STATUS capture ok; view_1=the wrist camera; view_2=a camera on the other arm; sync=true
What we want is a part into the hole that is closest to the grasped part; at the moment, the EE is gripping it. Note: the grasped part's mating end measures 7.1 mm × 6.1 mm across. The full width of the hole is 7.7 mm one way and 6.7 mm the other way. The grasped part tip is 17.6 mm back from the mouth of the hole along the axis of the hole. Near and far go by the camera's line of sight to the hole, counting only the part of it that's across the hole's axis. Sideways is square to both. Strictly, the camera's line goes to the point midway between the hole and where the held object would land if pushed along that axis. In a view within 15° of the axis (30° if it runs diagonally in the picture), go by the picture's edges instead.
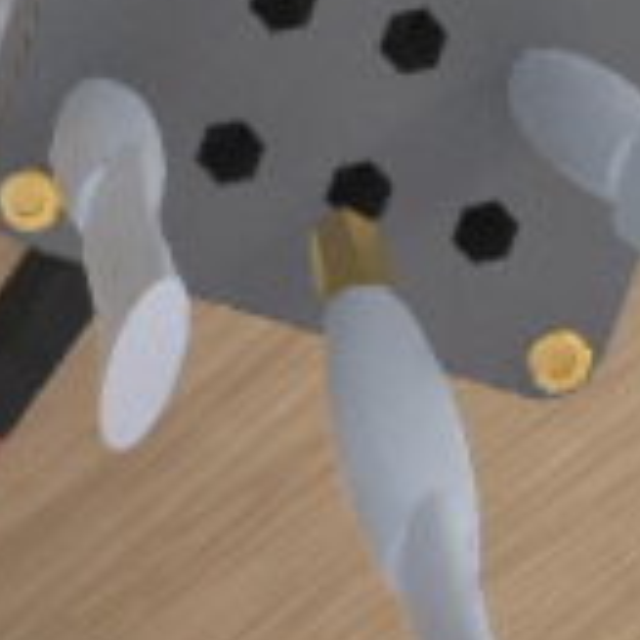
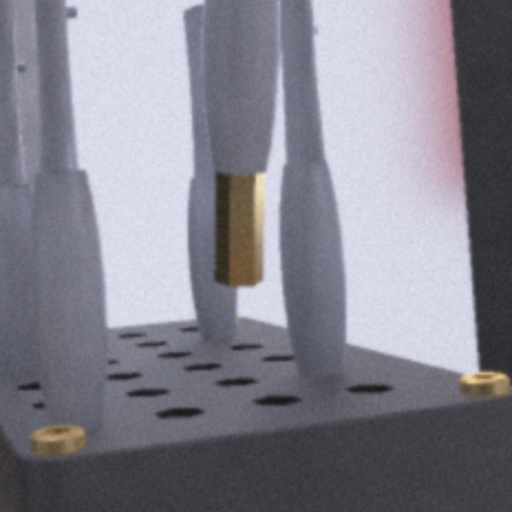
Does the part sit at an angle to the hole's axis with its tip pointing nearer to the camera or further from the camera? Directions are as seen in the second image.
Further
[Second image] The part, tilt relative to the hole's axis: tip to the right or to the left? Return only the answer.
Left
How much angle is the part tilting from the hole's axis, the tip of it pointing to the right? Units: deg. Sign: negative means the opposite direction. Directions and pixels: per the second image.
-4
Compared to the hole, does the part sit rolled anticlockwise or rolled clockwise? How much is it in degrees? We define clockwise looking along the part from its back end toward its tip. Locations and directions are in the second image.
Anticlockwise, 17°
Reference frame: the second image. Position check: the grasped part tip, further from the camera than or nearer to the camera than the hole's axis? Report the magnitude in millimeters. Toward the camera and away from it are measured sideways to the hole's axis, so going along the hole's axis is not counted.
Nearer, 2.6 mm
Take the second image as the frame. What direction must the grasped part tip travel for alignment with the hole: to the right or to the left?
Right
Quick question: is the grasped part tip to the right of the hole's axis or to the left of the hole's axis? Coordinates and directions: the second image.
Left
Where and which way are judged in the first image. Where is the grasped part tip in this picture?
(341, 238)
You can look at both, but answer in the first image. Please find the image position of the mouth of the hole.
(359, 192)
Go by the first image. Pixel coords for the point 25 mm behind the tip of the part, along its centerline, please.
(378, 375)
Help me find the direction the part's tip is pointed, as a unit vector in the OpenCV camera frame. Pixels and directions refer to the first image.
[-0.04, -0.33, 0.94]
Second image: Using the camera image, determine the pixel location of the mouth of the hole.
(277, 400)
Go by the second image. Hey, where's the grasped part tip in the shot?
(239, 281)
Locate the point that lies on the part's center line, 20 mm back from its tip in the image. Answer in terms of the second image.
(240, 142)
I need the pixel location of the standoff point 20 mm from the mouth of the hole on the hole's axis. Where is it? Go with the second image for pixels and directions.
(267, 261)
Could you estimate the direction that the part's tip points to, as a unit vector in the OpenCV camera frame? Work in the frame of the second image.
[0.00, 0.99, 0.12]
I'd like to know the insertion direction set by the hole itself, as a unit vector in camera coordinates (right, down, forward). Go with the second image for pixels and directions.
[0.07, 1.00, -0.04]
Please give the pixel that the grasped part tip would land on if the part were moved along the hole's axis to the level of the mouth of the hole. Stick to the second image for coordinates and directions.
(247, 405)
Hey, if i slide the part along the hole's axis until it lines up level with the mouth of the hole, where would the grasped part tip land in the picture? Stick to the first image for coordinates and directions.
(313, 187)
